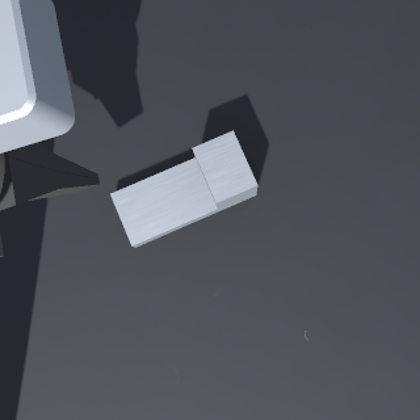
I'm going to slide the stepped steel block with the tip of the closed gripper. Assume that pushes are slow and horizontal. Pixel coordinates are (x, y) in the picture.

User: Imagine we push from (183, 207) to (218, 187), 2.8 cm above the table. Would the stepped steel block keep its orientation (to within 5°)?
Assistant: No.
